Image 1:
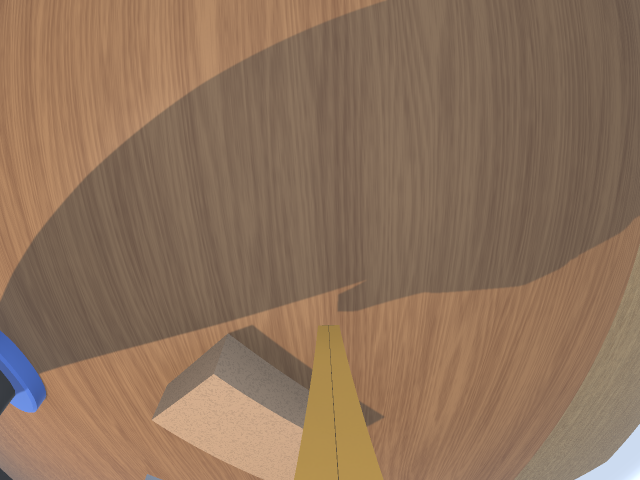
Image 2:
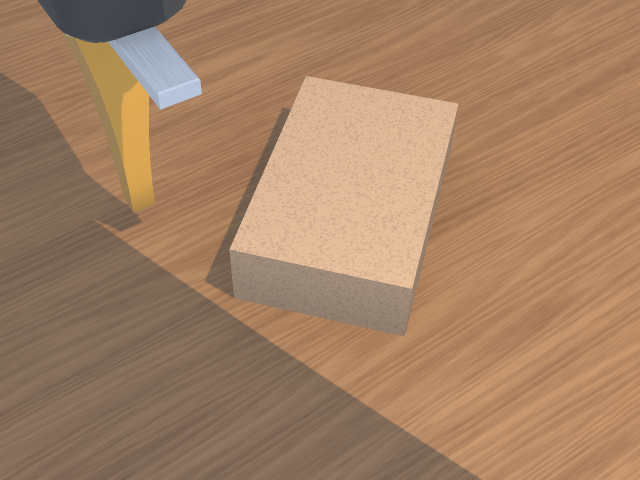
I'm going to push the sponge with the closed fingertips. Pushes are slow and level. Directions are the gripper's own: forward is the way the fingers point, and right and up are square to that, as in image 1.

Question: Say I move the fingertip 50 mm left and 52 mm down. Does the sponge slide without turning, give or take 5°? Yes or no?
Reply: No
